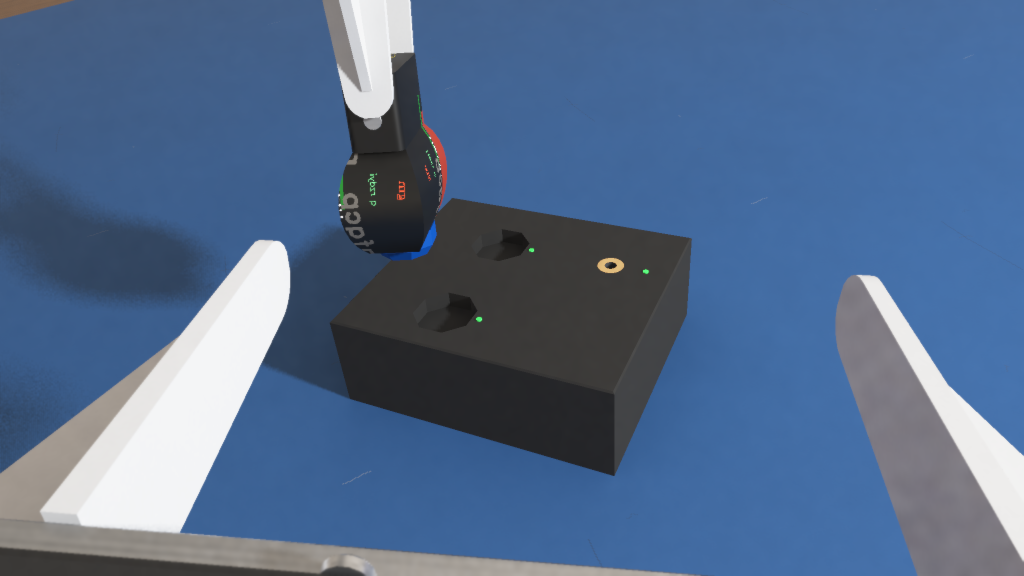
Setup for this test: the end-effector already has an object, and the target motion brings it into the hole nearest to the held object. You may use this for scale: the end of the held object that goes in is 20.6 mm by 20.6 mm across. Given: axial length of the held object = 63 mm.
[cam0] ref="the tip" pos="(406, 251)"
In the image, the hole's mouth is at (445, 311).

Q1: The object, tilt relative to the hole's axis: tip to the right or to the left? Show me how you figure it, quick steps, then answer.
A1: Tip at (406, 251)
30 mm back along its center line: (394, 167)
If it were straight, that would be at (392, 173)
The difference has a component of 2.7 px to the right
At about 3.09 px/mm, that's 2.7 / 3.09 = 0.9 mm
Its back end leans asin(0.9 / 30) = 2° that way, so its tip points to the left
So: left

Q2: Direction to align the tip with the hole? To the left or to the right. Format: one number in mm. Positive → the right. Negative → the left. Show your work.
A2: Tip at (406, 251), hole at (445, 311)
Gap along the axis ≈ 23.3 mm
Pushed straight in, it lands at (416, 304)
Its miss has a component of 27.2 px to the left
Scale that way ≈ 2.8 px/mm
Offset = 27.2 / 2.8 = 9.7 mm
So: +9.7

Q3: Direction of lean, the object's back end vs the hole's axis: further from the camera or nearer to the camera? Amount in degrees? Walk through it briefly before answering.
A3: Tip at (406, 251)
30 mm back along its center line: (394, 167)
If it were straight, that would be at (392, 173)
The difference has a component of 7.4 px further from the camera
At about 1.39 px/mm, that's 7.4 / 1.39 = 5.3 mm
Its back end leans asin(5.3 / 30) = 10° that way, so its tip points nearer to the camera
So: further, 10°

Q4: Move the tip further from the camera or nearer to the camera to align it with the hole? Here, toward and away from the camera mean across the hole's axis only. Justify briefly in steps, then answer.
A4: Tip at (406, 251), hole at (445, 311)
Gap along the axis ≈ 23.3 mm
Pushed straight in, it lands at (416, 304)
Its miss has a component of 12.0 px further from the camera
Scale that way ≈ 1.66 px/mm
Offset = 12.0 / 1.66 = 7.2 mm
So: nearer
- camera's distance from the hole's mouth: 28.8 cm
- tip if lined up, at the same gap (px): (436, 257)
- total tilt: 10°
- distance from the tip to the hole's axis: 12.1 mm
